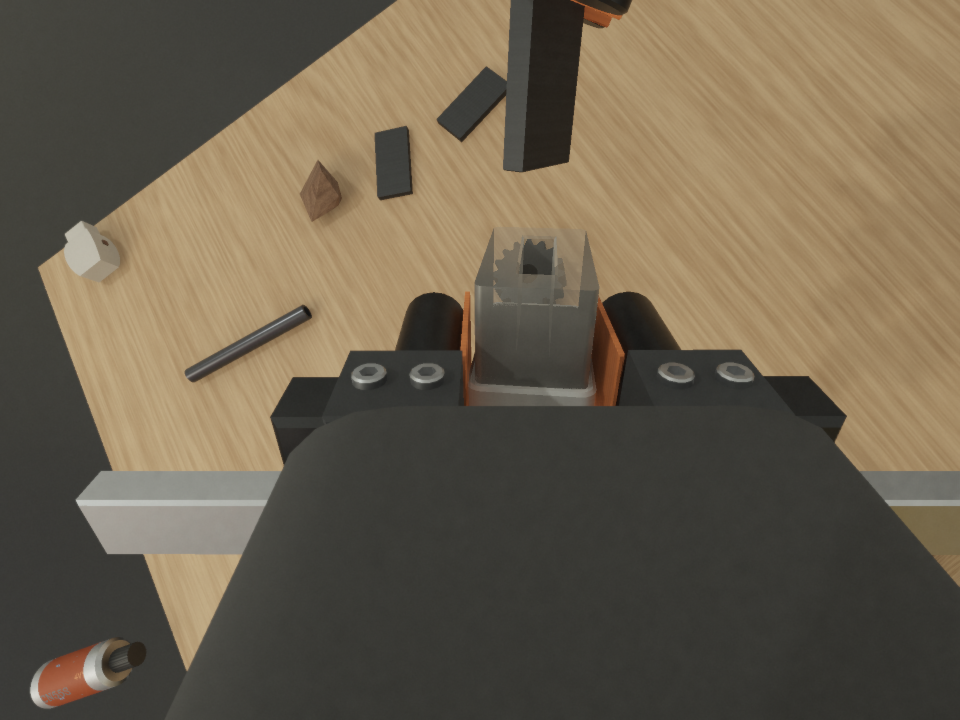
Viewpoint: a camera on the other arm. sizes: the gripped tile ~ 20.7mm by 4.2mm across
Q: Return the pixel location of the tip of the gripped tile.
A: [538, 166]
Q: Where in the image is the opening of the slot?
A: [538, 253]
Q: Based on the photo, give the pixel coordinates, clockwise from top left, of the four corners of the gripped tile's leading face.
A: [502, 170], [551, 160], [568, 162], [522, 172]
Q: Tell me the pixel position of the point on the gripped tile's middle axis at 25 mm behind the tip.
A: [549, 18]
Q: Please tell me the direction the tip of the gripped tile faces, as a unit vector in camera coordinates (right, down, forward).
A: [-0.03, 0.89, 0.46]
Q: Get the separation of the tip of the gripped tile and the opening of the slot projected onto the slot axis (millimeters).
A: 13.2 mm
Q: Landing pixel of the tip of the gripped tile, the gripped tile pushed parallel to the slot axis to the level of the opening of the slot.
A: [534, 231]
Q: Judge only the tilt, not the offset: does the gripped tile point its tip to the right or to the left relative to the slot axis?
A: Left
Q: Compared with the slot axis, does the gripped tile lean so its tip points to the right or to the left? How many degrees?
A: Left, 2°
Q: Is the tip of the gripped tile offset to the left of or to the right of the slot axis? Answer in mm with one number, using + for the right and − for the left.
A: -0.9
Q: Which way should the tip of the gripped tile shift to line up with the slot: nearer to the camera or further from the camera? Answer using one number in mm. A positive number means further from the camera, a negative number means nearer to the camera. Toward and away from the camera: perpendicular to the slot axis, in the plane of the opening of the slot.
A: -15.1
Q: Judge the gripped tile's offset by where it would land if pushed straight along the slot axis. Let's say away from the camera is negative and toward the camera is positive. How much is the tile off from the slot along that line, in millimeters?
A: -15.1 mm
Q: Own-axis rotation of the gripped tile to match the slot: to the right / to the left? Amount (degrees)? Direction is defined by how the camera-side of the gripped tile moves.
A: Right, 26°
